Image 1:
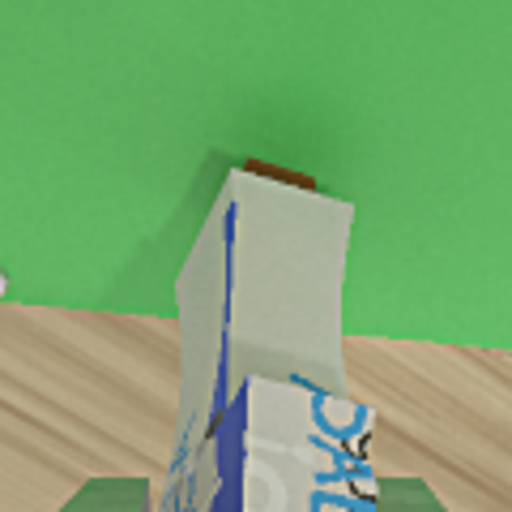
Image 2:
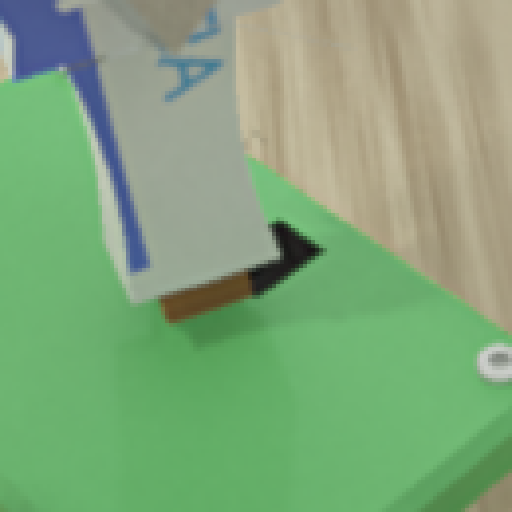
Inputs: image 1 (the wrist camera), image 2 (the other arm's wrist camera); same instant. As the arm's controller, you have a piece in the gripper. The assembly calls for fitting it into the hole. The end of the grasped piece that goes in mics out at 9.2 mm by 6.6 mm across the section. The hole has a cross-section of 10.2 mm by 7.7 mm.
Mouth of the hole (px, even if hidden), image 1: [263, 261]
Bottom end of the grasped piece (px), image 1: [264, 199]
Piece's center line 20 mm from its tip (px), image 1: [258, 363]
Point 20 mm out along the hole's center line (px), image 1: [230, 420]
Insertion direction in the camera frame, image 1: [0.12, -0.72, 0.68]
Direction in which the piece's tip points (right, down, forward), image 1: [0.00, -0.73, 0.68]
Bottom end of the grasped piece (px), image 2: [201, 293]
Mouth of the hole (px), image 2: [267, 257]
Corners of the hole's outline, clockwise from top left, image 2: [208, 264], [279, 217], [327, 251], [255, 300]
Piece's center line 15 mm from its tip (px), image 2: [173, 176]
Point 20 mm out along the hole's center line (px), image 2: [252, 109]
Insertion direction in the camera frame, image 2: [0.04, 0.67, 0.74]
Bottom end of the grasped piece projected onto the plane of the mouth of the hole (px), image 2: [202, 298]
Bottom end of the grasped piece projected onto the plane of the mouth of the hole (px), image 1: [265, 194]
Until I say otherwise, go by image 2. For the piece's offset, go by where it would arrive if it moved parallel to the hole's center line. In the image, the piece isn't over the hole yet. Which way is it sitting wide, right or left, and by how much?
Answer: Left, 7.4 mm
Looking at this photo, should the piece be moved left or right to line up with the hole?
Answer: It should be moved right.
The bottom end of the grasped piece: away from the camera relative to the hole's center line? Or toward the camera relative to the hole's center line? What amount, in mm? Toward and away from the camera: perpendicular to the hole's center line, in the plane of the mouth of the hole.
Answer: Toward, 4.9 mm
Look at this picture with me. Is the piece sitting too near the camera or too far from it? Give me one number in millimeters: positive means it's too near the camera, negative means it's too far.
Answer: +4.9 mm
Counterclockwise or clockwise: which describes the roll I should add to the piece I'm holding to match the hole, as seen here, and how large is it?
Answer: Counterclockwise, 22°.
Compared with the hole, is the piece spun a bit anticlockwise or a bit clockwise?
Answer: clockwise
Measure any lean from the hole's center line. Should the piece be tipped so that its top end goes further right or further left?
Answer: right
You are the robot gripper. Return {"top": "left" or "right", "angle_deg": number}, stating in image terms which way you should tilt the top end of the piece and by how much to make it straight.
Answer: {"top": "right", "angle_deg": 4}
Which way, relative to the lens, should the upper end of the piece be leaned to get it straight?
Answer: Toward the lens
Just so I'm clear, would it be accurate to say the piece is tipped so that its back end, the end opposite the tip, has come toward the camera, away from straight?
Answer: No
